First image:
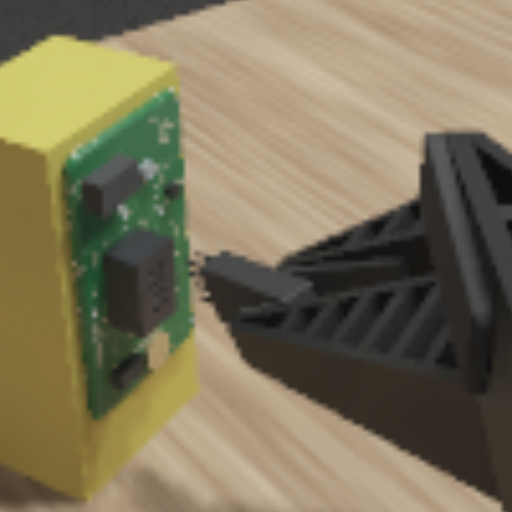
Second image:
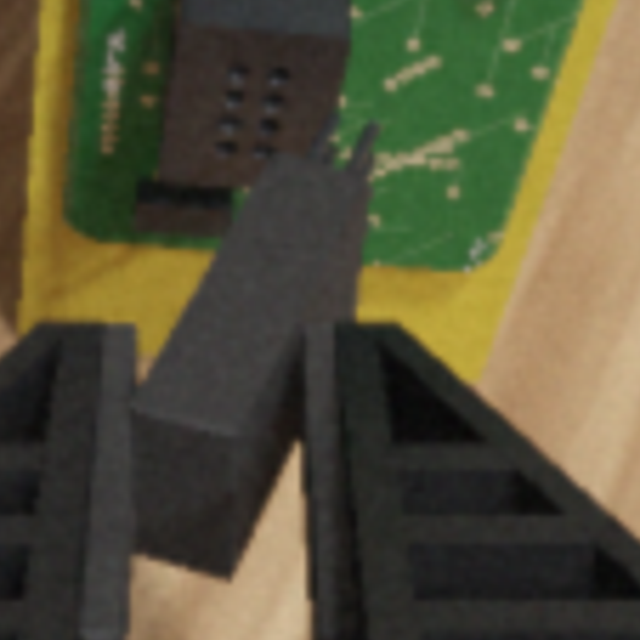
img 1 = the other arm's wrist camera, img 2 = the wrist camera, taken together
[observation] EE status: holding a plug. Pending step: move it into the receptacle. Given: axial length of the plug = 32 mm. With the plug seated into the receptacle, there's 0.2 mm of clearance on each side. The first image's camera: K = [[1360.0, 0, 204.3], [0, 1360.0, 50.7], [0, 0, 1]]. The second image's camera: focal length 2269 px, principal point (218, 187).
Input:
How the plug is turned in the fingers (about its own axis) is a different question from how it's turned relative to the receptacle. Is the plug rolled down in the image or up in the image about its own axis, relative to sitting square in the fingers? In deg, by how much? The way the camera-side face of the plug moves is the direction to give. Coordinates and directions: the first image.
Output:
up, 2 degrees
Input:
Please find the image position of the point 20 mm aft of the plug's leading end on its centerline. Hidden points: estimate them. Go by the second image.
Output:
(249, 364)
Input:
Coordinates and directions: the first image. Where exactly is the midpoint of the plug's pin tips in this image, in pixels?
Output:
(198, 275)
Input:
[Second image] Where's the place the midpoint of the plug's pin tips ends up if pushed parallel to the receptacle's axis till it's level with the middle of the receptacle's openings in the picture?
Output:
(349, 115)
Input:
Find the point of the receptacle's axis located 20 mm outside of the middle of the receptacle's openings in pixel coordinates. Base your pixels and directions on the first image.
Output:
(252, 320)
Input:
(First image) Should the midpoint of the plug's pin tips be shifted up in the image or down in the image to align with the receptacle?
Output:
down
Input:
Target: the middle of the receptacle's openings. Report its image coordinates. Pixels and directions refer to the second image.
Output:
(251, 113)
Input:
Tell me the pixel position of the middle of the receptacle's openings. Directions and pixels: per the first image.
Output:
(158, 288)
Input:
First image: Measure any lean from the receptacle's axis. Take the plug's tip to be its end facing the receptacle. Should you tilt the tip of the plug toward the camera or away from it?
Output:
toward
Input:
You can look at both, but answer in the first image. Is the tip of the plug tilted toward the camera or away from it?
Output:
away
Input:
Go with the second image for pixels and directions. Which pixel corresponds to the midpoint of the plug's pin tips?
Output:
(349, 171)
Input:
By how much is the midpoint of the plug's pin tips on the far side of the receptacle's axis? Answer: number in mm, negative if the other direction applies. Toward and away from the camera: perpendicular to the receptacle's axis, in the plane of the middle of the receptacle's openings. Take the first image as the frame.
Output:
4.4
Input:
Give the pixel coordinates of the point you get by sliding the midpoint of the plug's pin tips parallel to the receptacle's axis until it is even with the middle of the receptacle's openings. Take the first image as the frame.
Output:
(178, 268)
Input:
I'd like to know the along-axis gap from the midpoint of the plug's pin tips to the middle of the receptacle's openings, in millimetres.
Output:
4.6 mm
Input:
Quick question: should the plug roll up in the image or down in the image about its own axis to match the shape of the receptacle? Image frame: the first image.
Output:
up
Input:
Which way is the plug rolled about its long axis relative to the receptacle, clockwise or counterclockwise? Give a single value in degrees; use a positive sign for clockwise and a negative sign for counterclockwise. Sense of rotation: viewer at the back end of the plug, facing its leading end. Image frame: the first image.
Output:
-7
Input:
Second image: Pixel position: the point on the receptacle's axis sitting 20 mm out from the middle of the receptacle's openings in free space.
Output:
(246, 370)
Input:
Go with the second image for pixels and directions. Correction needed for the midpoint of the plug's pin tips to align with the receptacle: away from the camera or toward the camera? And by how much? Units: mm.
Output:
toward, 0.3 mm
